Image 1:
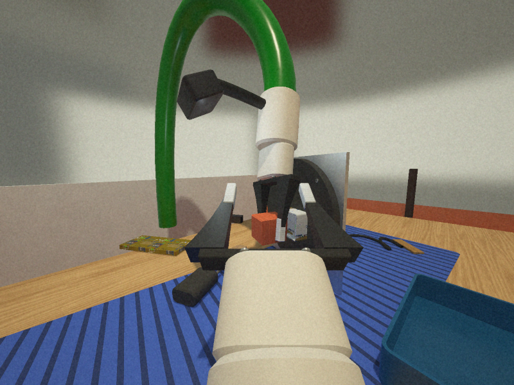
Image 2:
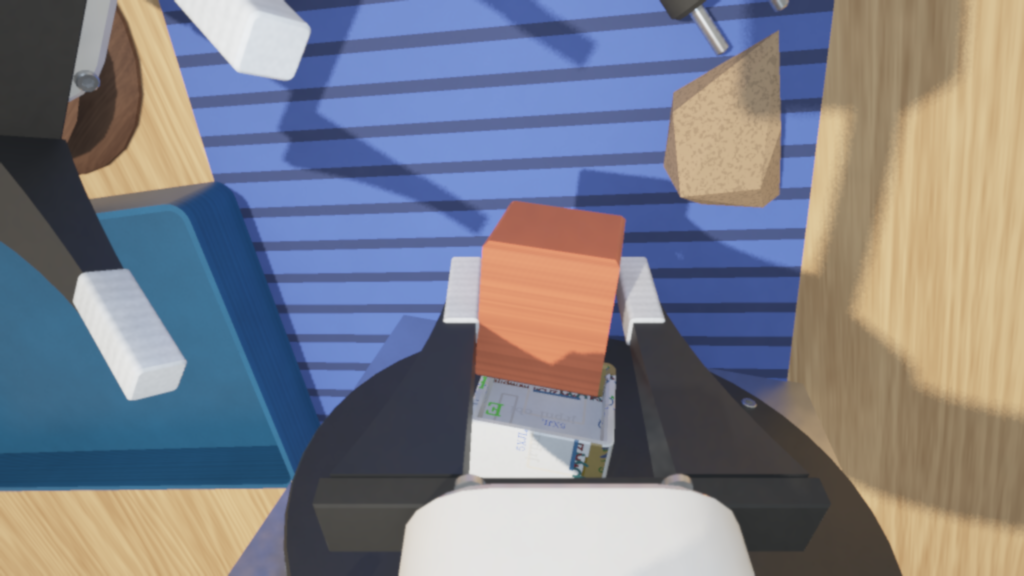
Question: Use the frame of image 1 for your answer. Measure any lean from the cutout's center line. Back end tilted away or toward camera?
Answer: toward

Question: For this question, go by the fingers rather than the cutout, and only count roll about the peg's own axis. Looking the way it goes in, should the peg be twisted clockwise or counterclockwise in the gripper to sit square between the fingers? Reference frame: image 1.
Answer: It should be twisted counterclockwise in the gripper.

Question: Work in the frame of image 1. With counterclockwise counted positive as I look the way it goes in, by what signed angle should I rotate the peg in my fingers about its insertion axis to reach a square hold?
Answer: 12°

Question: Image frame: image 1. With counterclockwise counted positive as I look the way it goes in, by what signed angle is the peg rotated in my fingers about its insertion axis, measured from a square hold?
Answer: -12°

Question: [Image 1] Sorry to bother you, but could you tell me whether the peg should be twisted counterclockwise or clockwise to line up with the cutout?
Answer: Counterclockwise

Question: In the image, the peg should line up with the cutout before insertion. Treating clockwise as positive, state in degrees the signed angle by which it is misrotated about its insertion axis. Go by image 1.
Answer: +2°

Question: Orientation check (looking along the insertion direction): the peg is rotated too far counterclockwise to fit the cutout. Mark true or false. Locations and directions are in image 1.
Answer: False

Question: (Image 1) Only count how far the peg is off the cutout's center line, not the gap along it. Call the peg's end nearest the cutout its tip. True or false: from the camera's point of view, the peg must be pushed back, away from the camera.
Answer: True
